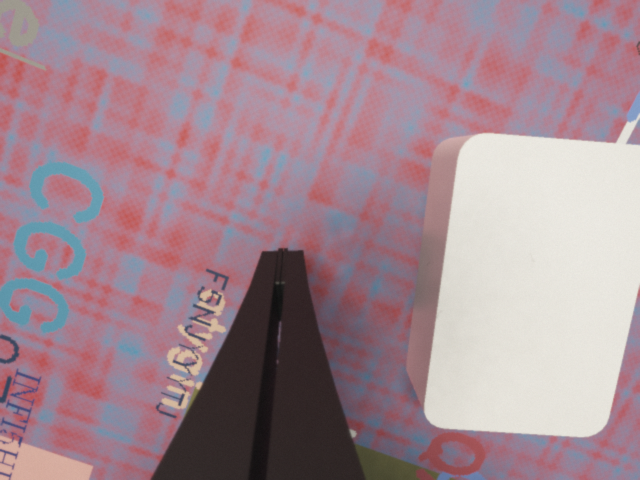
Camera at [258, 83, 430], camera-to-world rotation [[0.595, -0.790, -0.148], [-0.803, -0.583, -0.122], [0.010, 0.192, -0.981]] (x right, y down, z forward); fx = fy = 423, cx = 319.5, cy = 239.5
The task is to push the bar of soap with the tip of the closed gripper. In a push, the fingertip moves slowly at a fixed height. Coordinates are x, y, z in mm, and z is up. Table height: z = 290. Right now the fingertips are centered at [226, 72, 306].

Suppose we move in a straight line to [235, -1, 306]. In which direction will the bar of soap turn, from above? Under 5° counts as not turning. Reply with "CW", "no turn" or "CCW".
CCW

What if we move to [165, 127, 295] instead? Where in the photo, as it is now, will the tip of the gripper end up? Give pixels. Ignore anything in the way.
[43, 307]

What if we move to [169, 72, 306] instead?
[180, 406]

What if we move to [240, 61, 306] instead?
[338, 251]

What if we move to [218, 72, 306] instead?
[269, 287]
